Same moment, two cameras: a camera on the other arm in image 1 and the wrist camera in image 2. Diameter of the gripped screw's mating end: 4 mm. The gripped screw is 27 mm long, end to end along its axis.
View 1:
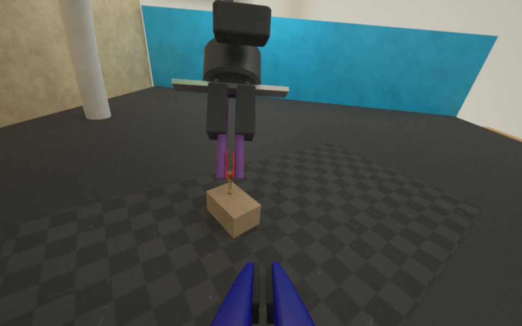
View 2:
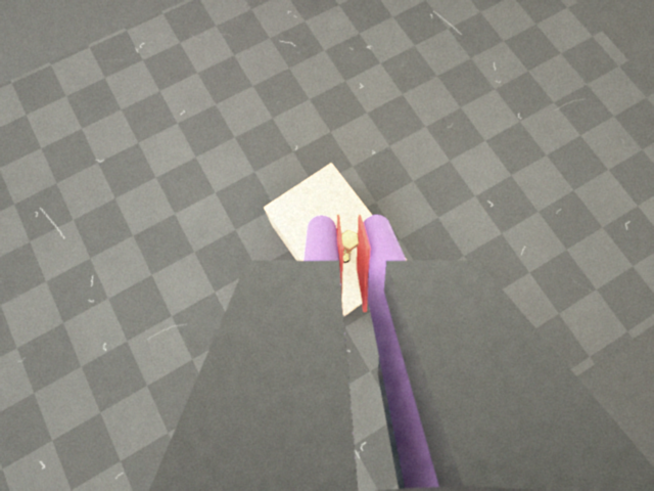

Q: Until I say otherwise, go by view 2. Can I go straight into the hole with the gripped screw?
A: Yes. It's lined up and straight, so guide it straight in.
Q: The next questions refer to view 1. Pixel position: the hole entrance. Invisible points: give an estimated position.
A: (229, 193)
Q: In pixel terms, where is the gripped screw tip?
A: (229, 192)
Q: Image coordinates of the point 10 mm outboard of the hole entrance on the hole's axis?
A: (229, 185)
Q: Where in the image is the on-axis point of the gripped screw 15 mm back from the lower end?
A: (229, 181)
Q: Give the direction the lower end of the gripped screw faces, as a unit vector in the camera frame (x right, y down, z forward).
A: [-0.08, 0.88, 0.47]
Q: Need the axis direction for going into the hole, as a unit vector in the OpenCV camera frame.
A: [-0.08, 0.88, 0.47]
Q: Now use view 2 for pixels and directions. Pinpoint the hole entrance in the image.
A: (345, 257)
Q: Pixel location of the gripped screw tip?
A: (345, 256)
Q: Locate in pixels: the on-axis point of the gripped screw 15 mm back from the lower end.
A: (347, 247)
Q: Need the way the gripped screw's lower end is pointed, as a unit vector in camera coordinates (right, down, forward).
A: [0.00, 0.23, 0.97]
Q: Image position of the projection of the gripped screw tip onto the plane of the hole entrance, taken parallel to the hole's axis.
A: (345, 256)
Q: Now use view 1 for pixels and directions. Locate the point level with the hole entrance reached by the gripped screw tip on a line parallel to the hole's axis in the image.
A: (229, 193)
